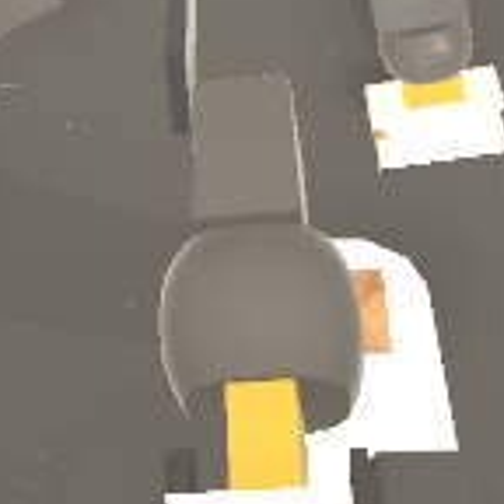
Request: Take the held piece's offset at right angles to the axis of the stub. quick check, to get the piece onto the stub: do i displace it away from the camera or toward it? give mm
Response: toward the camera, 2.8 mm

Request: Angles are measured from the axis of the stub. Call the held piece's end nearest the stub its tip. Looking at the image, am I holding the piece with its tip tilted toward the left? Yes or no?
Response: Yes

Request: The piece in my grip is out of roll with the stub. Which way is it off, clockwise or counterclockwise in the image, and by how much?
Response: Counterclockwise, by 5°.

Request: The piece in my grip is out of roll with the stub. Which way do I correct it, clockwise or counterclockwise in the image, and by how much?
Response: Clockwise, by 5°.

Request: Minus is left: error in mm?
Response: 9.8 mm

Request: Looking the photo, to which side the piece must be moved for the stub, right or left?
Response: Left

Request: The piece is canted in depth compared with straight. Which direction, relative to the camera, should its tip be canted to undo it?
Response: Away from the camera
